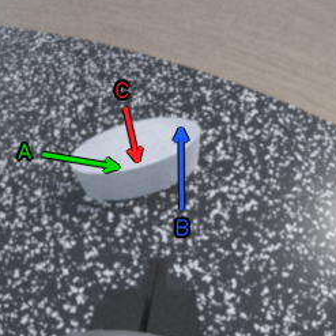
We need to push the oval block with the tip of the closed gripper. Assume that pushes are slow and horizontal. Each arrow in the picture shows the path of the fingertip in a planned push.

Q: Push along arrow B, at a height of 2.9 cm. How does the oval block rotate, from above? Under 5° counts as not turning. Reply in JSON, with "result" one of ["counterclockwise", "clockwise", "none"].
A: {"result": "counterclockwise"}
